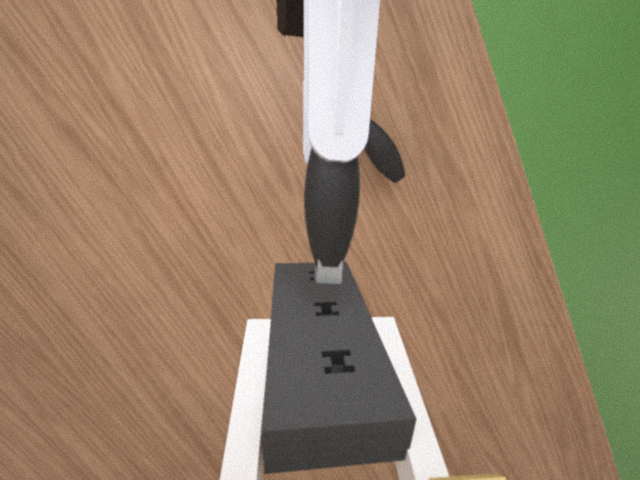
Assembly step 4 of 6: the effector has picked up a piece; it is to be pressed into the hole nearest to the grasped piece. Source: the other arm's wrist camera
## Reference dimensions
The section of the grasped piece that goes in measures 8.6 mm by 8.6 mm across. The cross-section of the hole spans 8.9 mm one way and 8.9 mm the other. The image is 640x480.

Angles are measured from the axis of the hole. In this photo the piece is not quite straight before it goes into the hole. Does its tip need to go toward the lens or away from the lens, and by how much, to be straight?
Away from the lens, 22°
